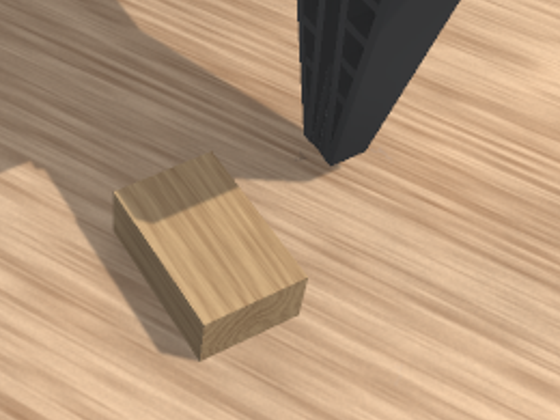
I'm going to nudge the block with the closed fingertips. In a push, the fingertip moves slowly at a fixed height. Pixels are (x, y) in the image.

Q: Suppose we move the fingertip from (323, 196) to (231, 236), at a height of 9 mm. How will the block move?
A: It slides along with almost no turn.
